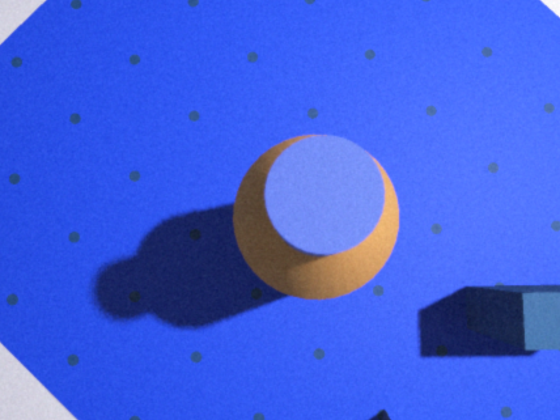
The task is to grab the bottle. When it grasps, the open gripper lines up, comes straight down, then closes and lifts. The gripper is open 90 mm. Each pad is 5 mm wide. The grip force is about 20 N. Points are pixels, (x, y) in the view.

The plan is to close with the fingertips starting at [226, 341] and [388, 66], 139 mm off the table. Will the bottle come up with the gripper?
Yes
